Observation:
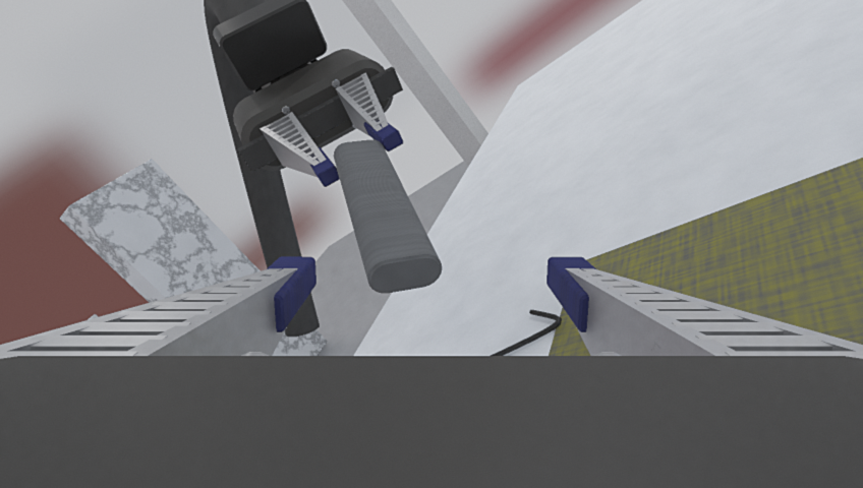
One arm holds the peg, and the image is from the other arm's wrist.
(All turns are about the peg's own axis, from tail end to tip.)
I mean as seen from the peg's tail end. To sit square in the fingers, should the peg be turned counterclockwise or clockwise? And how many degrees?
20 deg clockwise

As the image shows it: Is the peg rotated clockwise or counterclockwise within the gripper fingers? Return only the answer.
clockwise

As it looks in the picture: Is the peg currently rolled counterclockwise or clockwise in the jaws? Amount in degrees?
20 deg clockwise
